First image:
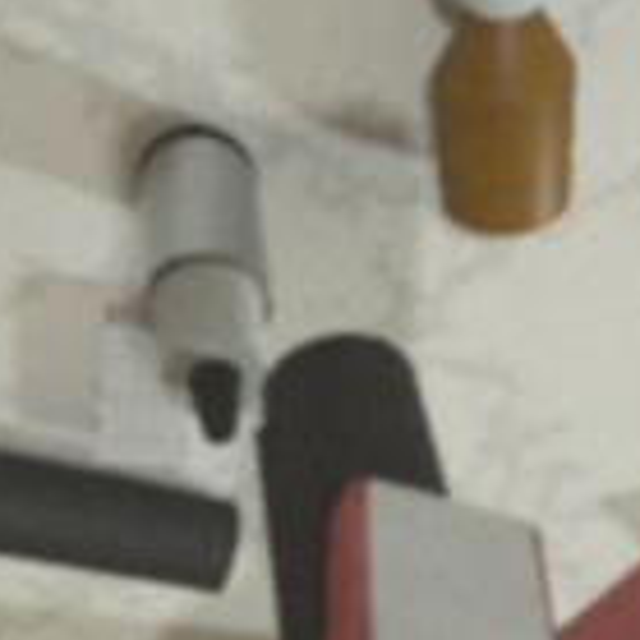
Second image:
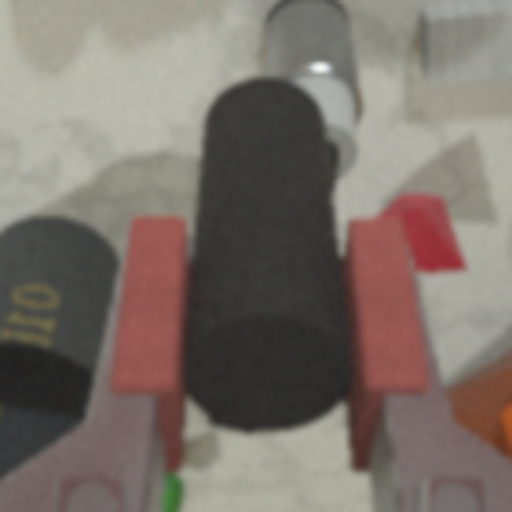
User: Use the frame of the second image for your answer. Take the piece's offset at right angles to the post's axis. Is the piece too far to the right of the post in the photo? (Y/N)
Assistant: N
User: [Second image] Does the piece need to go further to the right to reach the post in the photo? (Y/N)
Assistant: Y
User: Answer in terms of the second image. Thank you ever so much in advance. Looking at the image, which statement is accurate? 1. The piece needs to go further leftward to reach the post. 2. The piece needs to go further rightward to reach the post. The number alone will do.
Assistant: 2
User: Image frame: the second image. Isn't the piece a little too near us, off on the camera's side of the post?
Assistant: Yes
